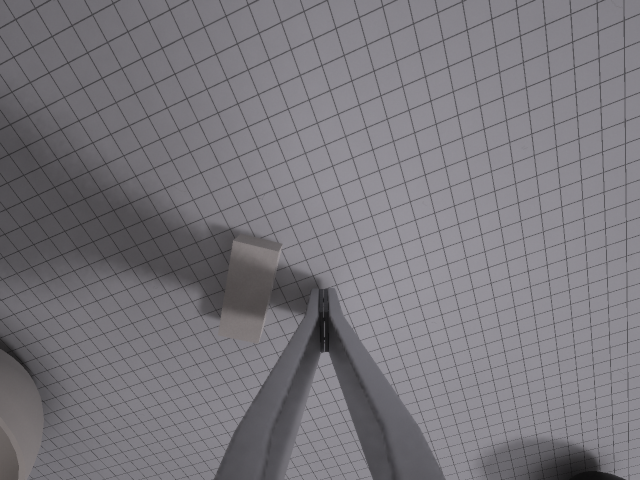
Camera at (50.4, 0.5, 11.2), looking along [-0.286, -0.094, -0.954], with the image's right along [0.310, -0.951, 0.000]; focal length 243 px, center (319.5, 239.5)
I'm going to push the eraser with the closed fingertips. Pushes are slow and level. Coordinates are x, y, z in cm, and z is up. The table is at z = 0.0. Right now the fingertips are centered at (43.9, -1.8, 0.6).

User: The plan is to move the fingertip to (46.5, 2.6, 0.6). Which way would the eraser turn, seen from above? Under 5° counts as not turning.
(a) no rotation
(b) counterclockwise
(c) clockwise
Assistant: b
